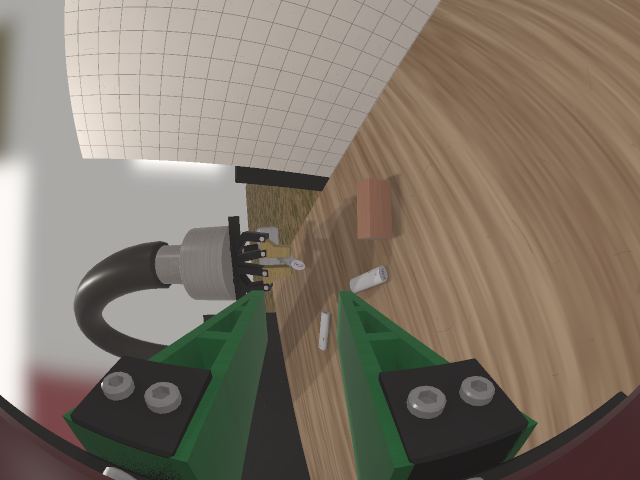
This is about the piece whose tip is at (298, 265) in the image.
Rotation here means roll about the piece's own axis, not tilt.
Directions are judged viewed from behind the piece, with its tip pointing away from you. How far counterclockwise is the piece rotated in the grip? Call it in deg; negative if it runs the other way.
24.1
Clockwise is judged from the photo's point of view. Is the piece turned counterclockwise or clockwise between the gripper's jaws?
Clockwise
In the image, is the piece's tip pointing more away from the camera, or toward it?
Toward
